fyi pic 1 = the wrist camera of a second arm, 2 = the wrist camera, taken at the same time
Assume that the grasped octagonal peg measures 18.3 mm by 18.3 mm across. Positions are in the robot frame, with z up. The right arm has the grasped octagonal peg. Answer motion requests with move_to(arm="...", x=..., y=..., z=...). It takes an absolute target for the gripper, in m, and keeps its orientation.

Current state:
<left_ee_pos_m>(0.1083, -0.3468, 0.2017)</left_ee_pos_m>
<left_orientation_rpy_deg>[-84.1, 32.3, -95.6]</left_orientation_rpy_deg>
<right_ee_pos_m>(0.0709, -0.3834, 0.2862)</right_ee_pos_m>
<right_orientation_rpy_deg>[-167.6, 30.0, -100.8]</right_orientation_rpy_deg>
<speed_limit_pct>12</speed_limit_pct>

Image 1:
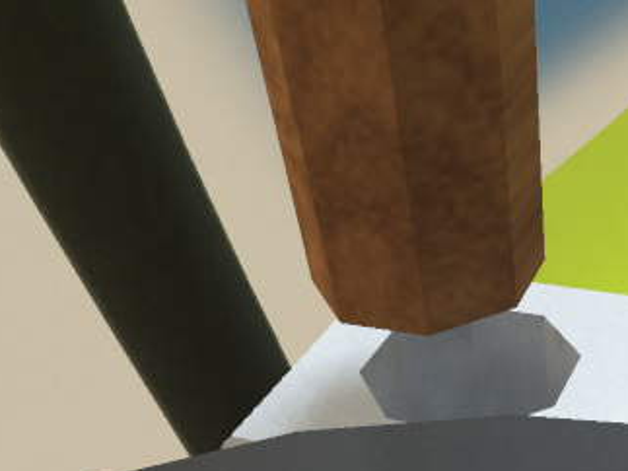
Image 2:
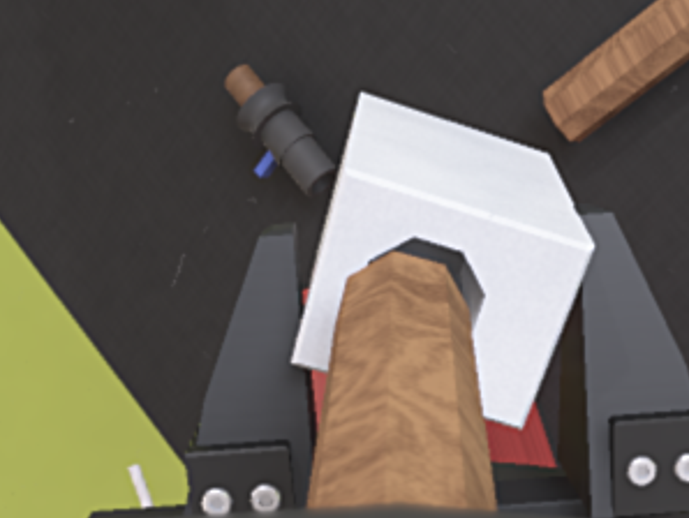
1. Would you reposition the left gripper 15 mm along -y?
move_to(arm="left", x=0.1083, y=-0.3618, z=0.2017)
